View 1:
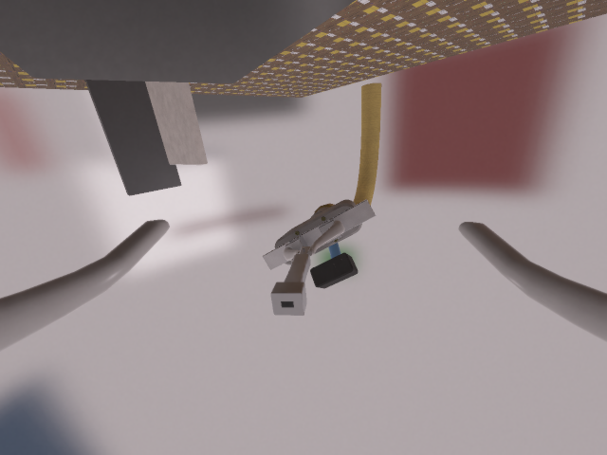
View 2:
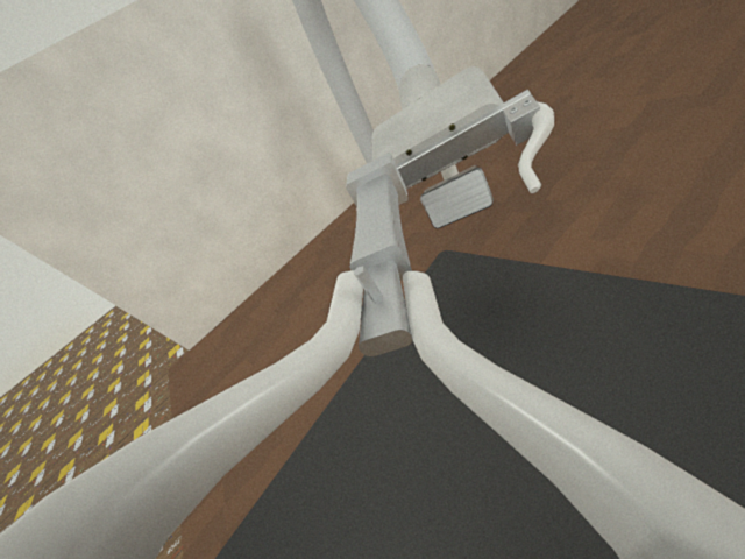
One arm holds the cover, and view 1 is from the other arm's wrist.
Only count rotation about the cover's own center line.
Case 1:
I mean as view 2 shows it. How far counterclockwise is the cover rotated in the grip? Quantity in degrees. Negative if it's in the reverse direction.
+26
